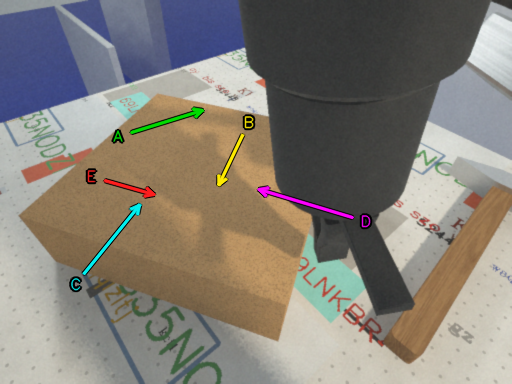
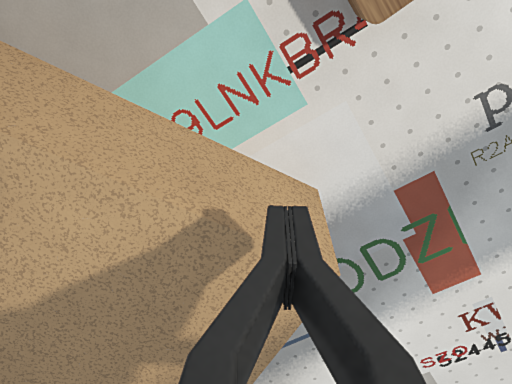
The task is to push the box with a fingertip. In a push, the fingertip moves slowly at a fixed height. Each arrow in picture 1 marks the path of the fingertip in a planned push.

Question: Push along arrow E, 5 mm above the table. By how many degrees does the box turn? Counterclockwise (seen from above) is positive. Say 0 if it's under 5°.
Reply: 0
